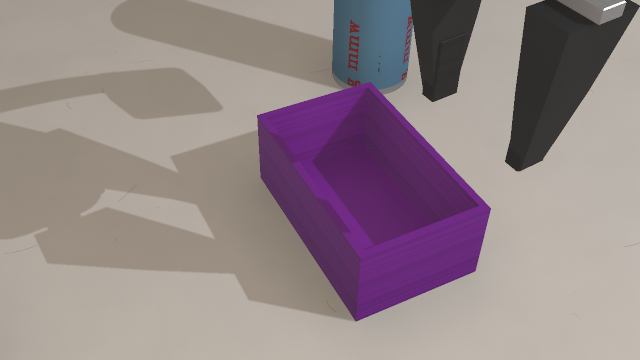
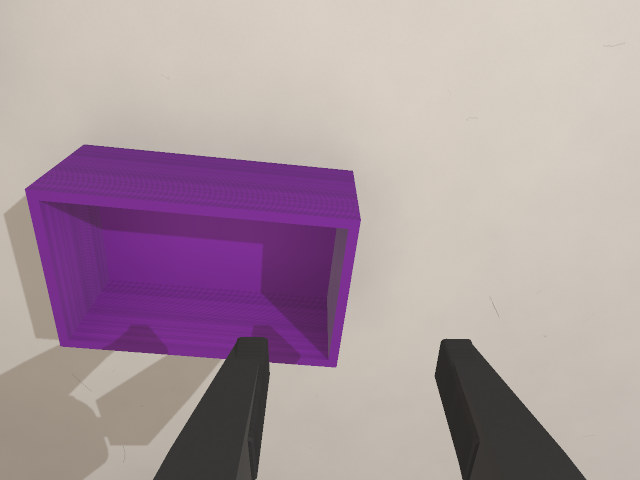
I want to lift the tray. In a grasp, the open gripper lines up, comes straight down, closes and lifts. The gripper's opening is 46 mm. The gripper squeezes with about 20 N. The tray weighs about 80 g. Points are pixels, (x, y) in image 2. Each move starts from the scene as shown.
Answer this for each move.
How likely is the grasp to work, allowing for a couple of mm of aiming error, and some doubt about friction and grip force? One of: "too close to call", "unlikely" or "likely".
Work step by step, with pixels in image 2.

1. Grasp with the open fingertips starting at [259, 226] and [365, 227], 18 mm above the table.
Way in: clear.
The fingers overlap it by 30 mm from their tips.
Width at the pads: 4 mm
Once gripped, the pads press on it head-on.
Weight: about 80 g
Center of mass: [212, 250], 59 mm horizontally from the middle of where it's gripped
The pads can hold that.
Answer: likely

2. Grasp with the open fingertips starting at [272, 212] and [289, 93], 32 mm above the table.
Way in: clear.
The fingers overlap it by 15 mm from their tips.
Width at the pads: 5 mm
Once gripped, the pads press on it head-on.
Weight: about 80 g
Center of mass: [212, 250], 44 mm horizontally from the middle of where it's gripped
The pads can hold that.
Answer: likely

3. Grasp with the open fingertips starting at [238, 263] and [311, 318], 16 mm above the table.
Way in: a finger hits the tray at [311, 365].
Answer: unlikely

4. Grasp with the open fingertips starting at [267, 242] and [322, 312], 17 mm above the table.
Way in: a finger hits the tray at [336, 352].
Answer: unlikely
